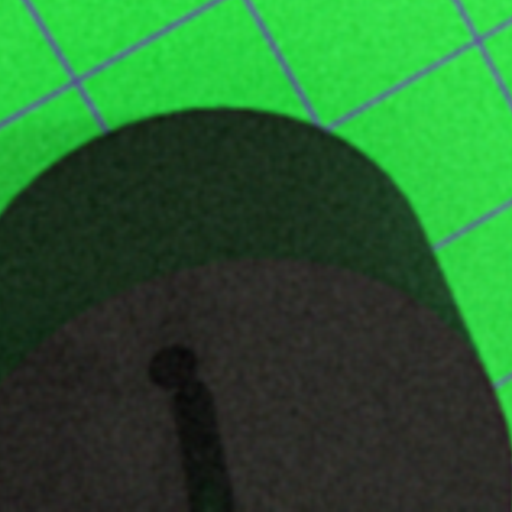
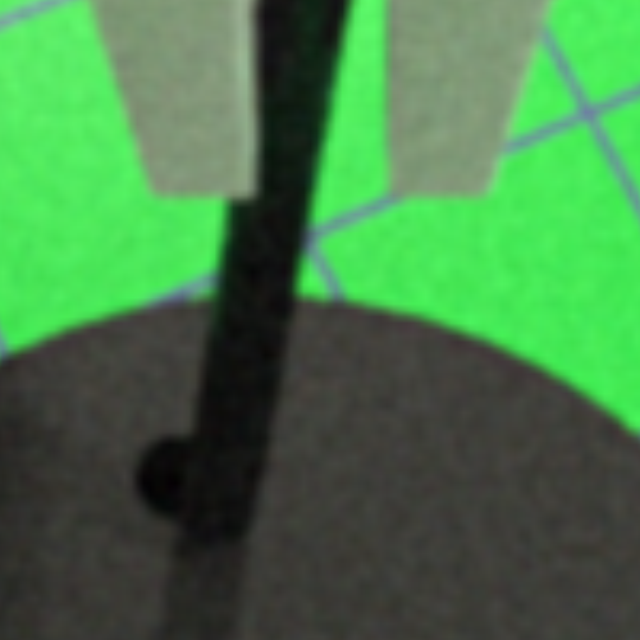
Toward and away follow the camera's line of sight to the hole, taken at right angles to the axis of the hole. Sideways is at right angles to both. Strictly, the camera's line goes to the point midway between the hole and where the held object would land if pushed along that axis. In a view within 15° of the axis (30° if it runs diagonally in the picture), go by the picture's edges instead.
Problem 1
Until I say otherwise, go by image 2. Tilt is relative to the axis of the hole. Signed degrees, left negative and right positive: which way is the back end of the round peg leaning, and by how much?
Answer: -7°
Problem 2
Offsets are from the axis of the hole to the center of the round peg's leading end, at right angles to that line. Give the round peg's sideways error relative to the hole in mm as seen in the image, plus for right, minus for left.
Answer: +3.2 mm
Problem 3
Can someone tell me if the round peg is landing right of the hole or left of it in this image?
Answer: It's landing right of it.
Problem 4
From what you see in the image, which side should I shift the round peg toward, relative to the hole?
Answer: The left
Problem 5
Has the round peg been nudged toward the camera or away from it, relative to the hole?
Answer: Toward it
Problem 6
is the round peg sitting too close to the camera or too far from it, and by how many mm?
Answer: too close to the camera, 2.2 mm
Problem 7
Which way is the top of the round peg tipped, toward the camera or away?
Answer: away
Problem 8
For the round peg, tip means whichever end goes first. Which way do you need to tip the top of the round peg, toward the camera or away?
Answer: toward
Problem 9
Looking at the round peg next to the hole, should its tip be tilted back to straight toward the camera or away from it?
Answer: Its tip should be tilted back away from the camera.
